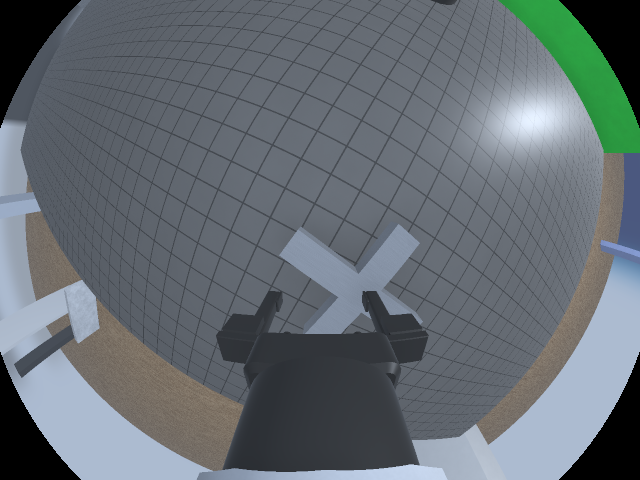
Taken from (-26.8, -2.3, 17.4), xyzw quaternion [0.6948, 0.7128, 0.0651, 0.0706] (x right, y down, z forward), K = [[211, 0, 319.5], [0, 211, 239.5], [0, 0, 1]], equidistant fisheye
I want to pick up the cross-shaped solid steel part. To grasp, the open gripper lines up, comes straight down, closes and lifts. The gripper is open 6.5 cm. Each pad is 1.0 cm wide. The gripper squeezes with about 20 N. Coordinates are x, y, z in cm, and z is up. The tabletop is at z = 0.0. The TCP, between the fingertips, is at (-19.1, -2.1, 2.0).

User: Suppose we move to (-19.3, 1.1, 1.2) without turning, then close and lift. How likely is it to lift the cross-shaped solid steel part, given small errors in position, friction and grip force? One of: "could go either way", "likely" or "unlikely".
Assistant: likely

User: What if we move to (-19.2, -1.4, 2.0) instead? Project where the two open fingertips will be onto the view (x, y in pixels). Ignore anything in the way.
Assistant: (291, 295) and (370, 294)

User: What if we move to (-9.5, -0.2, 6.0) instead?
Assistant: (303, 407) and (375, 404)

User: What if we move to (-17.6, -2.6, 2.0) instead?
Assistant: (277, 311) and (354, 312)
